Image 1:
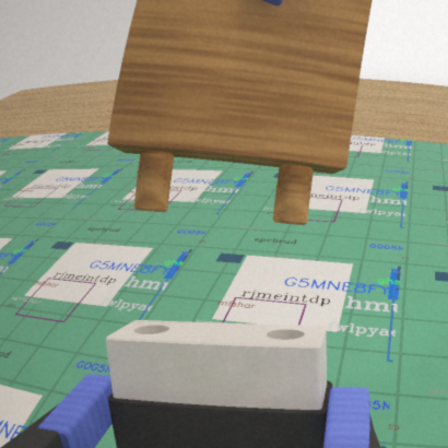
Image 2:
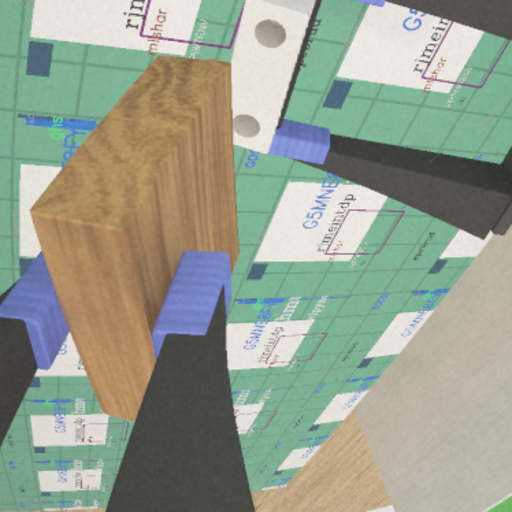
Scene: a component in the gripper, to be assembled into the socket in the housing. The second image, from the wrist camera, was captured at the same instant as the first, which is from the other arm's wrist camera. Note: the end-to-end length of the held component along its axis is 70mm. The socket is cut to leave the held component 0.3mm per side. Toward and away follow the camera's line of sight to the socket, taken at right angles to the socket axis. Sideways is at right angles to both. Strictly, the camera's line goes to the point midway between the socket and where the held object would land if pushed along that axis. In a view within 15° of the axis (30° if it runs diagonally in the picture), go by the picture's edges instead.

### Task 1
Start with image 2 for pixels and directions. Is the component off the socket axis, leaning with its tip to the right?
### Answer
yes

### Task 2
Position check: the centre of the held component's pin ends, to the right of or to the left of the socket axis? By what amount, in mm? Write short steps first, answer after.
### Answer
Tip at (218, 132), socket at (257, 82)
Gap along the axis ≈ 26.7 mm
Pushed straight in, it lands at (242, 77)
Its miss has a component of 15.2 px to the left
Scale that way ≈ 3.39 px/mm
Offset = 15.2 / 3.39 = 4.5 mm
Final answer: left, 4.5 mm

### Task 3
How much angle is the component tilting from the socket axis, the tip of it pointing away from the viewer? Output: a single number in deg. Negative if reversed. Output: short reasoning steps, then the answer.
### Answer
If it were straight, the component would be seen about 41° from end-on
It's seen about 37° from end-on
Its tail end leans 41 - 37 = 4° toward the viewer, so its tip points away from the viewer
Final answer: +4

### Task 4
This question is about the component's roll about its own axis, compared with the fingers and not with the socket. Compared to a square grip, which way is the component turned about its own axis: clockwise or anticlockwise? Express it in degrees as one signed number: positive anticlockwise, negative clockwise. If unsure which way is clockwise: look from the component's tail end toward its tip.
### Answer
-1

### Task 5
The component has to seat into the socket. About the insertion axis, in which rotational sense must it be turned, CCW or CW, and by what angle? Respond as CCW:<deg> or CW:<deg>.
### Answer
CW:14
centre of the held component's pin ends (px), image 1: (219, 217)
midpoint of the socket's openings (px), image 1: (215, 332)
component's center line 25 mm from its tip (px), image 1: (233, 113)
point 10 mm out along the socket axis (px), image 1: (214, 290)
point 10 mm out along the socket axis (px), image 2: (249, 101)
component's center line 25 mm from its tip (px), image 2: (186, 189)
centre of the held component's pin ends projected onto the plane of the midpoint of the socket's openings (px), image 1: (222, 327)
